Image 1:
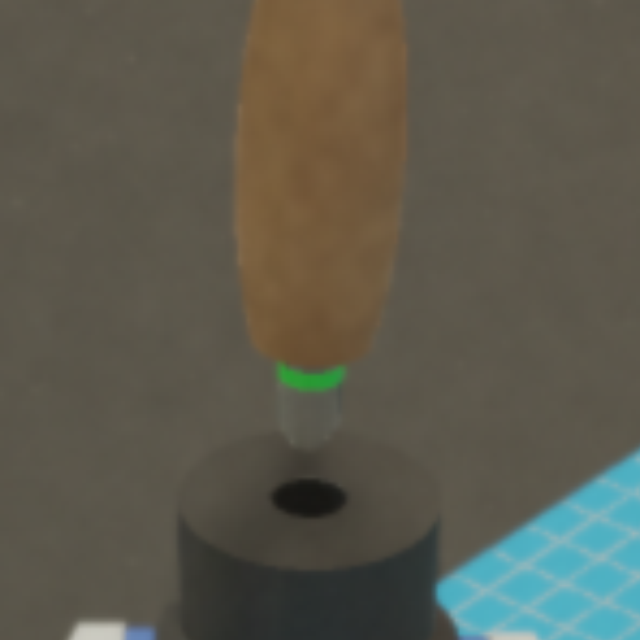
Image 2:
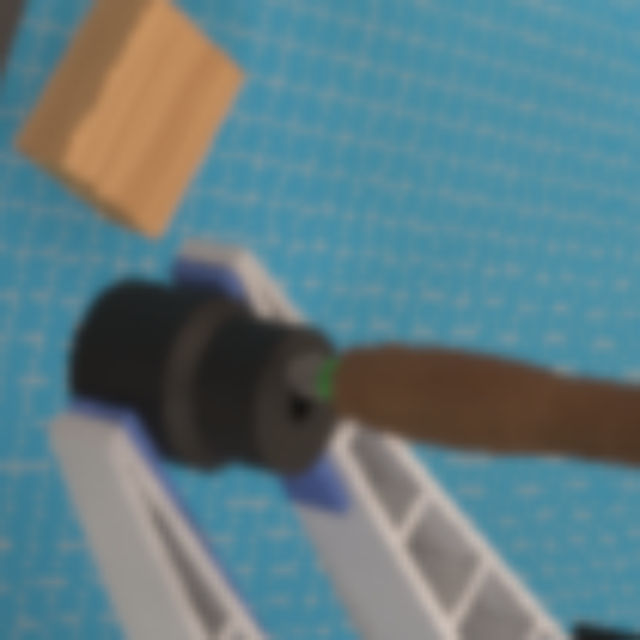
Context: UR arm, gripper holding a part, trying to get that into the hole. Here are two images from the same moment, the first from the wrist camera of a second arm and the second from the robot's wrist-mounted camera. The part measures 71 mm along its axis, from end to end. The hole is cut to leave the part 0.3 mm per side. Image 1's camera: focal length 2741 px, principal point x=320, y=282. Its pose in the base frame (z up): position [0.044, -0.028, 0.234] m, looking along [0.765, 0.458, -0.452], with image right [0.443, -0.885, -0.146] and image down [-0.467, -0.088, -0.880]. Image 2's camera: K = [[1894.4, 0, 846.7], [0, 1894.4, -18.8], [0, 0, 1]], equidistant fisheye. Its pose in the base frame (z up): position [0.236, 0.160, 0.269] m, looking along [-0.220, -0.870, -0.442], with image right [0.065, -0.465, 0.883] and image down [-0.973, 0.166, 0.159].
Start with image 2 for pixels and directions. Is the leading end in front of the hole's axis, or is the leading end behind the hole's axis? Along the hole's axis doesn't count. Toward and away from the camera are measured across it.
In front
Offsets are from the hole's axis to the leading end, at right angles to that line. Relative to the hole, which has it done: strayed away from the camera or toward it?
toward
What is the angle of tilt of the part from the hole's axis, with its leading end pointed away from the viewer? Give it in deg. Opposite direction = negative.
0
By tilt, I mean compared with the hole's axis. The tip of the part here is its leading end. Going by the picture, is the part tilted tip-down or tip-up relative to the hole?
tip-down
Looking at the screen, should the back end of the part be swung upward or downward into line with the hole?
downward
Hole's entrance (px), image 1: x=309, y=496
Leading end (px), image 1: x=307, y=441
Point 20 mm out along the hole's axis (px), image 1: x=316, y=171
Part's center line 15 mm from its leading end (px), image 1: x=318, y=203
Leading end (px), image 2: x=291, y=372
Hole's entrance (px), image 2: x=301, y=402
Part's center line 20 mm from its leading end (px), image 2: x=478, y=402
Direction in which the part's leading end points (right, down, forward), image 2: [-0.95, -0.04, 0.31]
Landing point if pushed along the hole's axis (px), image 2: x=284, y=371
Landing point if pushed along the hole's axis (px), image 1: x=307, y=454
